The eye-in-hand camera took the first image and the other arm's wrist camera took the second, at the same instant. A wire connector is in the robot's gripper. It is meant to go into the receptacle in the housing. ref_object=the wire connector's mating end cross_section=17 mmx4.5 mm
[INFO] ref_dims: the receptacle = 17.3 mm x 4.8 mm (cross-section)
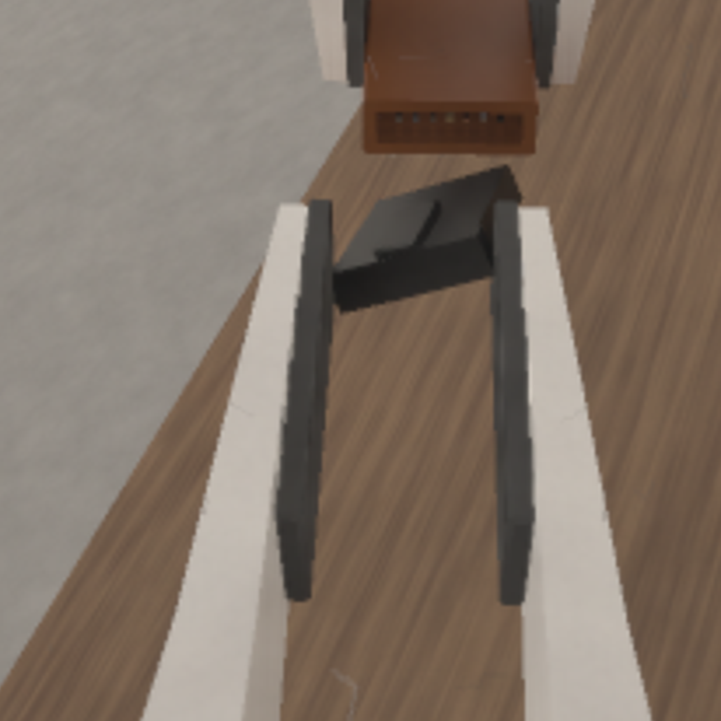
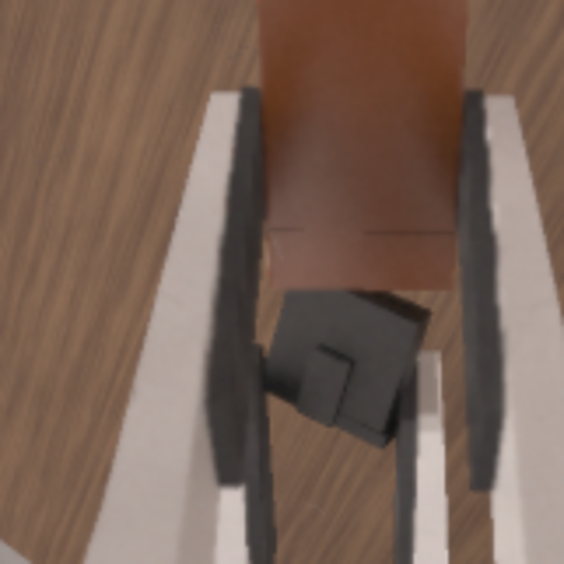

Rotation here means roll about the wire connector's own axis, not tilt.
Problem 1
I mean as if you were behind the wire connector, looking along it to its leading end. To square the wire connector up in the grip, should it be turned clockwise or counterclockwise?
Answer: Clockwise
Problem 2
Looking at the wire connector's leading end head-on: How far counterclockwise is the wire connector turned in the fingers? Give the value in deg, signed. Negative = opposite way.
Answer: -25
